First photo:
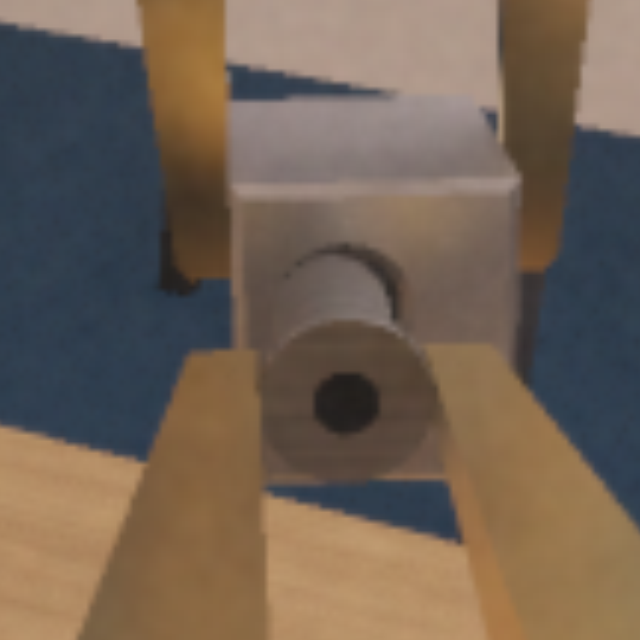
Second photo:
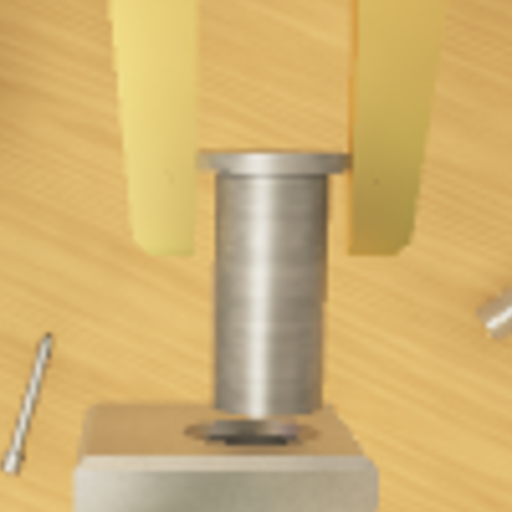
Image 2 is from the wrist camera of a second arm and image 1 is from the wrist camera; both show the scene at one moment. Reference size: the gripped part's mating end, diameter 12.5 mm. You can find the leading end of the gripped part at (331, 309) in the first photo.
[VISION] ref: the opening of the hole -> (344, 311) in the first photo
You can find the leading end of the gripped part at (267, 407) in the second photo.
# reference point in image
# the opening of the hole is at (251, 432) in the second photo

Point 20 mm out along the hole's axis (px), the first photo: (356, 374)
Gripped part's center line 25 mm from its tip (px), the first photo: (344, 392)
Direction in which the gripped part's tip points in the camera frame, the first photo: [-0.02, -0.35, 0.94]
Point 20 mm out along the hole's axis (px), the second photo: (254, 254)
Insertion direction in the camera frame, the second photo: [0.00, 0.97, 0.26]
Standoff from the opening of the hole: 3.1 mm
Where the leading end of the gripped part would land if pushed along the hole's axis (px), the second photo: (266, 434)
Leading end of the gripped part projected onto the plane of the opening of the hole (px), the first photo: (329, 300)

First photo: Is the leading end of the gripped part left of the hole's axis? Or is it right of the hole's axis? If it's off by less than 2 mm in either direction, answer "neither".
neither

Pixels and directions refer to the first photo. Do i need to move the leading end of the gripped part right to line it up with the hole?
Yes
